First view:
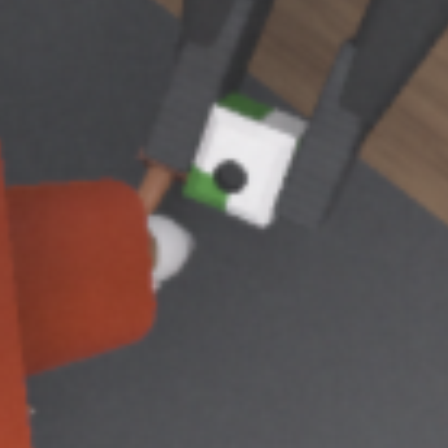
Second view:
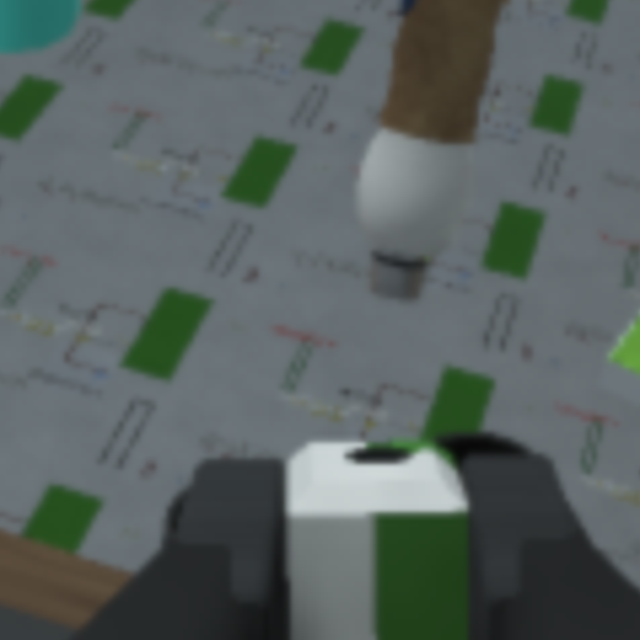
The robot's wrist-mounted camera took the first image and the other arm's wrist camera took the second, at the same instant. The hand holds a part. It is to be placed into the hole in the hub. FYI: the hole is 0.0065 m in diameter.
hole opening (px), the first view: x=230, y=177
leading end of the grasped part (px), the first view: x=178, y=243
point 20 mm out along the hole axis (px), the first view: x=198, y=203
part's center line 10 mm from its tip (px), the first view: x=151, y=248
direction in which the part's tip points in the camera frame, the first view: [0.28, -0.11, 0.95]
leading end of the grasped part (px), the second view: x=393, y=291
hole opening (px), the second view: x=379, y=455
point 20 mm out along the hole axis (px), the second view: x=375, y=249
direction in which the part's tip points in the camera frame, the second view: [-0.19, 0.96, 0.22]
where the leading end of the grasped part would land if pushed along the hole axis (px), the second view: x=395, y=427
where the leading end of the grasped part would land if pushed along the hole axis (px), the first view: x=201, y=222
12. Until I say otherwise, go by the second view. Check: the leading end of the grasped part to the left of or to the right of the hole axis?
right
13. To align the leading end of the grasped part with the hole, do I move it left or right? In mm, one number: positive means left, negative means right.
2
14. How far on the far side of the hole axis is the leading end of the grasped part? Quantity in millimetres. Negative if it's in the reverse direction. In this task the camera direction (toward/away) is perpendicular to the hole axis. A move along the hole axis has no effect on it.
10
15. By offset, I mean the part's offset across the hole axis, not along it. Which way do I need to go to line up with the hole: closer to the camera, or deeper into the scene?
Closer to the camera.
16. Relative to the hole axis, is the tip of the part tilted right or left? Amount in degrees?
12.0 degrees left
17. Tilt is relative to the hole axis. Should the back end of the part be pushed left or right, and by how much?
Left, 12.0°
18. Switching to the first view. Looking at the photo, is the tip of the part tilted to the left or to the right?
To the right.
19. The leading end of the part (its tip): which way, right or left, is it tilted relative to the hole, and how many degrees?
Right, 8.5°
